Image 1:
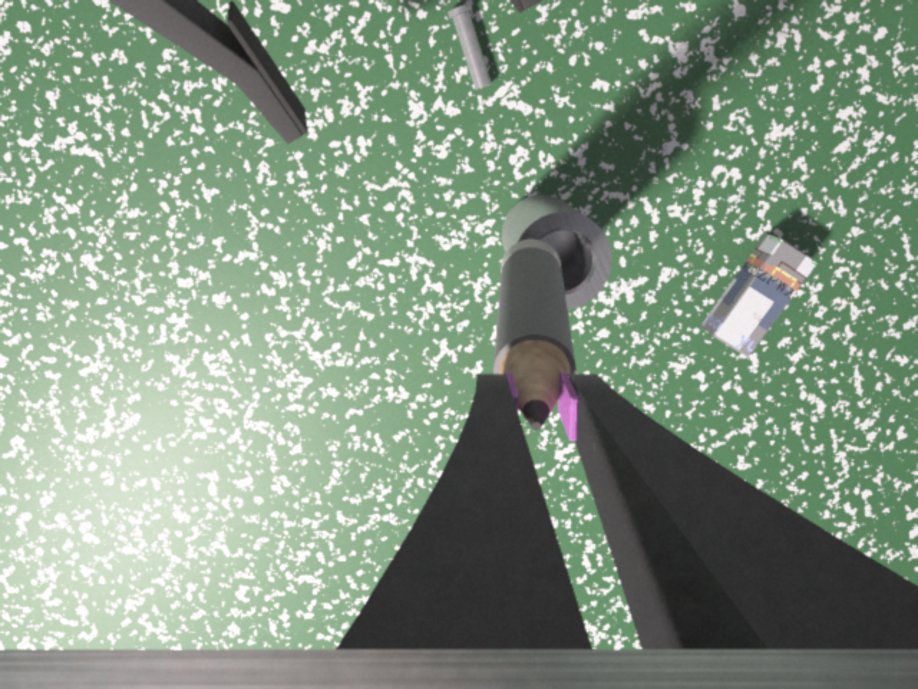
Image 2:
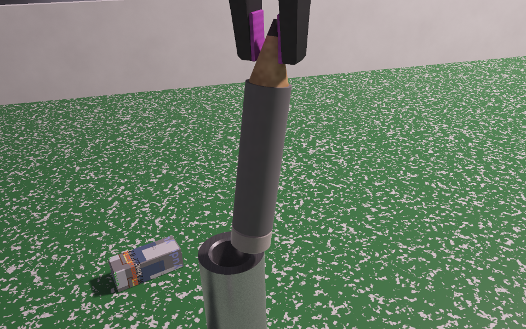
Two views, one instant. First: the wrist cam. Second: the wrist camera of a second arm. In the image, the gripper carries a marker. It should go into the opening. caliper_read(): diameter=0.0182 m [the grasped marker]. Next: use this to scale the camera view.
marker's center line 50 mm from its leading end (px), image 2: (262, 139)
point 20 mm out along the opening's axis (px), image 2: (228, 216)
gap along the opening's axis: 8 mm
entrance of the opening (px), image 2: (231, 251)
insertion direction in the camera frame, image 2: [0.03, 0.89, 0.46]
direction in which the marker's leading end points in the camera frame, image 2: [-0.11, 0.92, 0.37]

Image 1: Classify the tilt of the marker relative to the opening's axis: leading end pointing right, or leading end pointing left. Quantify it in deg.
right, 4°

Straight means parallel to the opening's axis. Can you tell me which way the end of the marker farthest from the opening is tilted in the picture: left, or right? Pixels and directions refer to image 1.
Left
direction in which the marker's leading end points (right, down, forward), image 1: [0.07, -0.41, 0.91]
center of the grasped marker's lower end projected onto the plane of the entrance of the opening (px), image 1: (528, 262)
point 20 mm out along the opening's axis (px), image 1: (571, 273)
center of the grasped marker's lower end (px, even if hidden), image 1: (530, 266)
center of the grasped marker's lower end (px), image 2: (250, 243)
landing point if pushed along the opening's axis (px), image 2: (251, 257)
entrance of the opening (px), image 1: (562, 261)

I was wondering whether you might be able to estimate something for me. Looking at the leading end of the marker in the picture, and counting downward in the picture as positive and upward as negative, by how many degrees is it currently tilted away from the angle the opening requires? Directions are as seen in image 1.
-9°

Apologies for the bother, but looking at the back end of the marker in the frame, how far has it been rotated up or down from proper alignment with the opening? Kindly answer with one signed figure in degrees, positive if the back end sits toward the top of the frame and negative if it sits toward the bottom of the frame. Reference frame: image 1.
-9°

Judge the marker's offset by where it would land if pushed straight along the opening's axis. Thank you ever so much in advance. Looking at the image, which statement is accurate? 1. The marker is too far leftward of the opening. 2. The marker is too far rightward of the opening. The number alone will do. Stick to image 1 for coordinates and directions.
1

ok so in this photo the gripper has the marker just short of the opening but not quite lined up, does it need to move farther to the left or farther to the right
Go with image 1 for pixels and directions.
farther to the right
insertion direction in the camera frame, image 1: [0.00, -0.27, 0.96]

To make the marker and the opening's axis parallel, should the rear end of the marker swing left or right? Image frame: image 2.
left

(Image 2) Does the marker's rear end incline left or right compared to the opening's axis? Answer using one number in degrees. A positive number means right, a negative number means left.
8

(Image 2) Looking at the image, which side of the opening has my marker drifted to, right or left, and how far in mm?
Right, 9 mm

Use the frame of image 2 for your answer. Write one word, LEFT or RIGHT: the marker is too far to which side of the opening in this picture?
RIGHT
